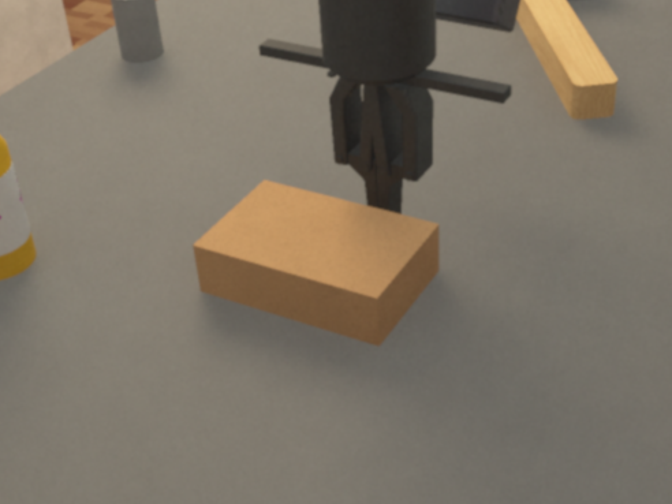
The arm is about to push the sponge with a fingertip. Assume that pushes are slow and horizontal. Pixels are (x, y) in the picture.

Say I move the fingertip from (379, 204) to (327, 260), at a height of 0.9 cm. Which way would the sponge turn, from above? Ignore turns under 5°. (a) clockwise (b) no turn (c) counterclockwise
b
